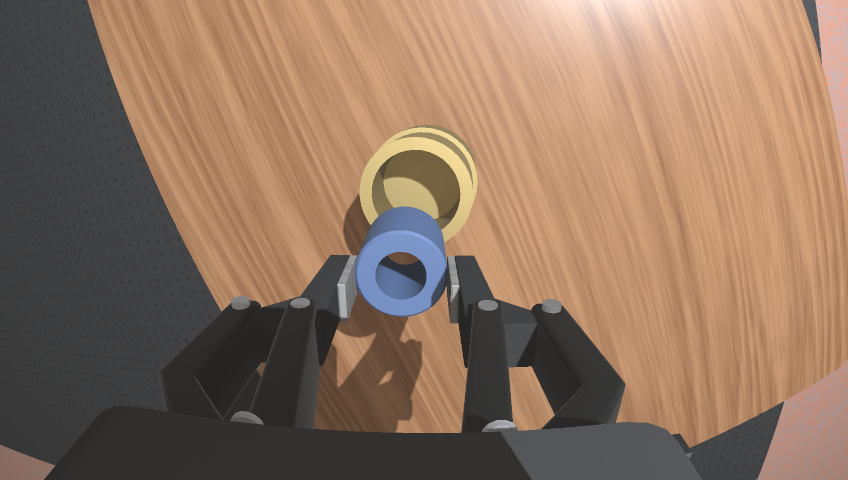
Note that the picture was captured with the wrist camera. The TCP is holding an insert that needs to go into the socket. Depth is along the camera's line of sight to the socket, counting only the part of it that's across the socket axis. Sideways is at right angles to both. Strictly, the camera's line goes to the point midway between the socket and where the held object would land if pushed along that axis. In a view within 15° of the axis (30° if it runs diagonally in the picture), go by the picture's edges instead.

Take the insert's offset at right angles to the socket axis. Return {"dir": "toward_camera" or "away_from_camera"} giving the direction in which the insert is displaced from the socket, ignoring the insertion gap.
{"dir": "away_from_camera"}
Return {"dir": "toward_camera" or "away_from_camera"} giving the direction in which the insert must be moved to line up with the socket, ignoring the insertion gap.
{"dir": "toward_camera"}
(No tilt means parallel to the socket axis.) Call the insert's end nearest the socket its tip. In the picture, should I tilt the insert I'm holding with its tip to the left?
No
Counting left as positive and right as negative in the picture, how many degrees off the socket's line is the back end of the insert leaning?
-5°
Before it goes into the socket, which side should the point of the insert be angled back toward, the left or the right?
It should be angled back toward the right.
